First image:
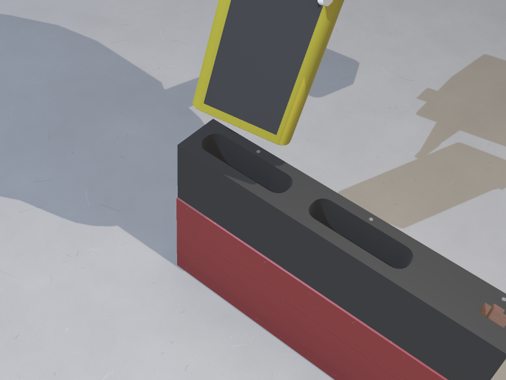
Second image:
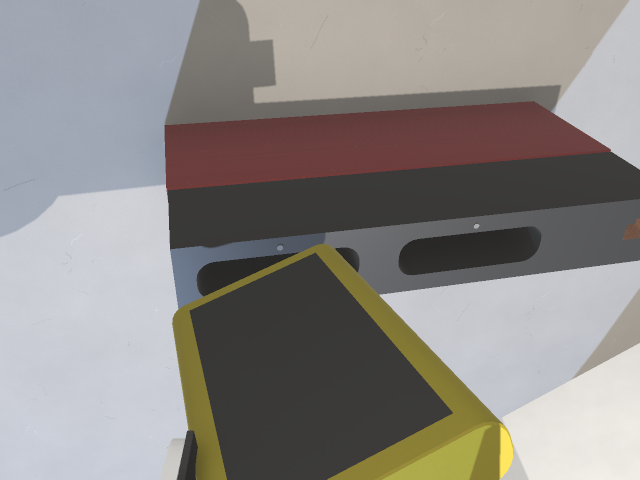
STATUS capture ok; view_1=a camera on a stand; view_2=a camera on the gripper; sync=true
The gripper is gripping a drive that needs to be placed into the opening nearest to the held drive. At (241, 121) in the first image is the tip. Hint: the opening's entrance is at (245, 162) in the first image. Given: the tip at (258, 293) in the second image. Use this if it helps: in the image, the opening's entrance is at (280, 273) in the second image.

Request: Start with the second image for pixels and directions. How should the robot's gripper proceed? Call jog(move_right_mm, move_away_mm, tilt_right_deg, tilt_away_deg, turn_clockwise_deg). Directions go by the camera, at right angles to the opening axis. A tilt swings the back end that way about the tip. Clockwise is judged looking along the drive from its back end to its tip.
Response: jog(8.2, 8.2, -6, 12, 17)
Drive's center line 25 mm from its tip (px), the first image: (255, 79)
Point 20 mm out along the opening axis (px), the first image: (248, 133)
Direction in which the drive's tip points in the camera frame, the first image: [-0.27, 0.75, 0.61]
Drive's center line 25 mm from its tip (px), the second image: (278, 331)
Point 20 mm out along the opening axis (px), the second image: (291, 310)
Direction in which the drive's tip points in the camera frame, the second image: [-0.29, -0.32, 0.90]
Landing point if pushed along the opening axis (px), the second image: (250, 260)
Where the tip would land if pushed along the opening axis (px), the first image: (239, 147)
